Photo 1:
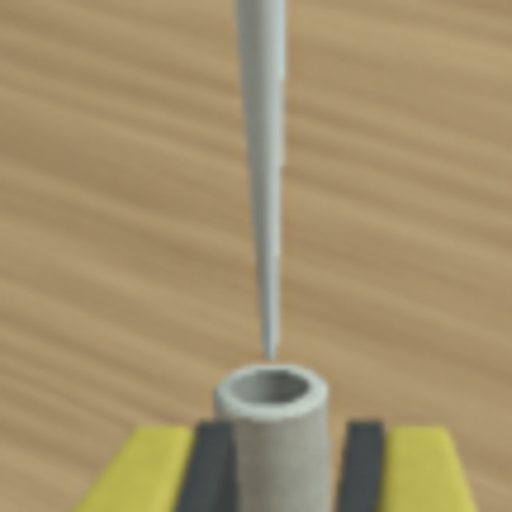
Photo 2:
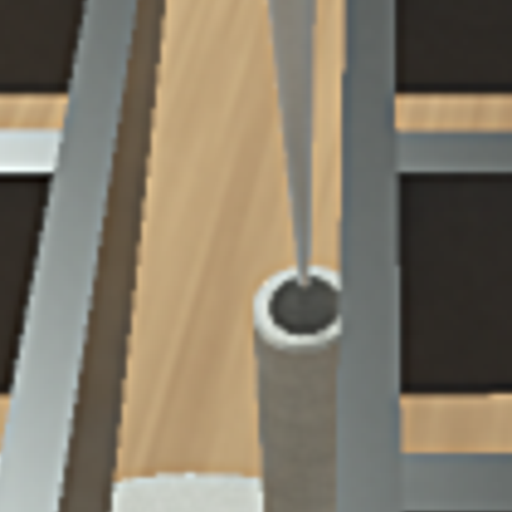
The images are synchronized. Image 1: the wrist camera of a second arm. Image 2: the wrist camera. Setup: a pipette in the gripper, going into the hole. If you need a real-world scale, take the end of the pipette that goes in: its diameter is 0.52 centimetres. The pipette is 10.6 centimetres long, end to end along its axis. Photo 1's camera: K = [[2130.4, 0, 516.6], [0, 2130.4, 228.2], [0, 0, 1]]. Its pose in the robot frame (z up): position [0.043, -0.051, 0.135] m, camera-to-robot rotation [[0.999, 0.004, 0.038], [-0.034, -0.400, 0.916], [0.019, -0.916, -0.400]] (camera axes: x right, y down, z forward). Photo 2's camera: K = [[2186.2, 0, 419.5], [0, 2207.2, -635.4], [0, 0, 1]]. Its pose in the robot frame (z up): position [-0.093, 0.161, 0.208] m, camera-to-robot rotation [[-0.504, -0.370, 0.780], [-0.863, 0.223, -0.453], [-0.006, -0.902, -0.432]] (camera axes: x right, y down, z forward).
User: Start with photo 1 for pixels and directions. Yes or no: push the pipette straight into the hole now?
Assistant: Yes. It's lined up and straight, so guide it straight in.
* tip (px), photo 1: x=269, y=356
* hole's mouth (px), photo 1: x=270, y=387
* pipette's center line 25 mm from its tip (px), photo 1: x=261, y=60
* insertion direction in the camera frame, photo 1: [-0.02, 0.92, 0.40]
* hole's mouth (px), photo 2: x=305, y=305
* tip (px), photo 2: x=304, y=281
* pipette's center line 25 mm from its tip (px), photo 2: x=294, y=56
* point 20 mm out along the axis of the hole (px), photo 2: x=298, y=129
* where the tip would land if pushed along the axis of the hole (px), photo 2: x=305, y=305
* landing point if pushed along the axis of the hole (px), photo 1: x=270, y=387
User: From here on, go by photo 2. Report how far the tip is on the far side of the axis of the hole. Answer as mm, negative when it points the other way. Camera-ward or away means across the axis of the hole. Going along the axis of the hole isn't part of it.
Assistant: 0.0
